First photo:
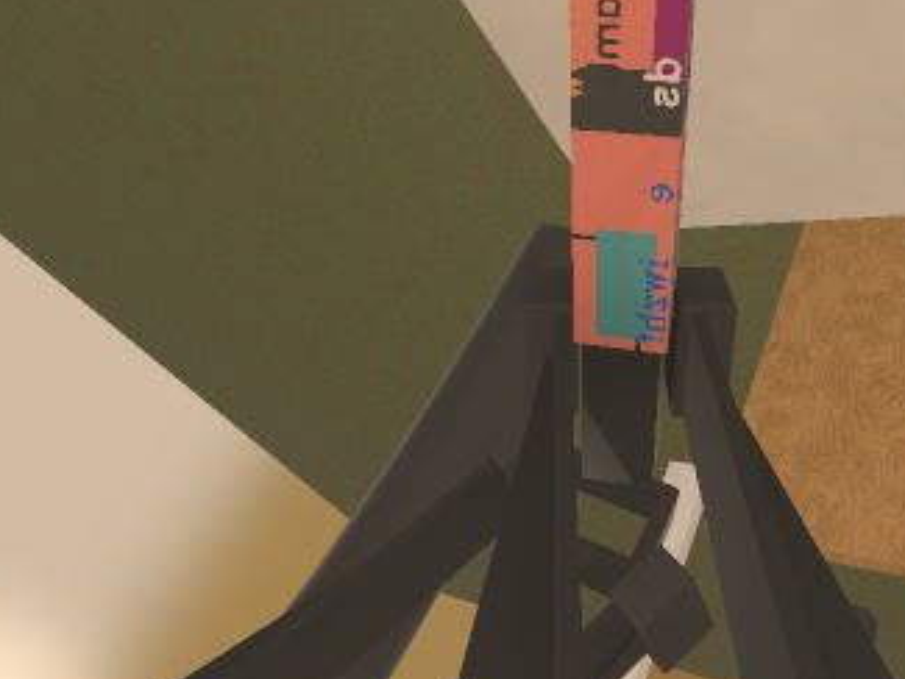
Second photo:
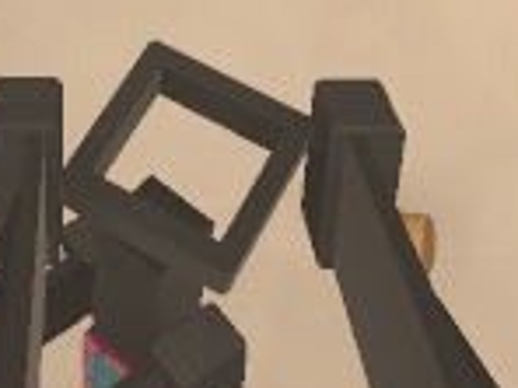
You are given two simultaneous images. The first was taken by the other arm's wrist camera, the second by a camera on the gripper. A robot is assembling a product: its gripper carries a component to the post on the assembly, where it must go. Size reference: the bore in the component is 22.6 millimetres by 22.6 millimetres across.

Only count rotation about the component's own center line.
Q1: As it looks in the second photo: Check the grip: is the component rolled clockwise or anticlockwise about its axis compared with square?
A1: Clockwise
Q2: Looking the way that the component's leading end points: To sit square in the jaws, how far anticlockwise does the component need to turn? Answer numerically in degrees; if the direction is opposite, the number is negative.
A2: 31.0
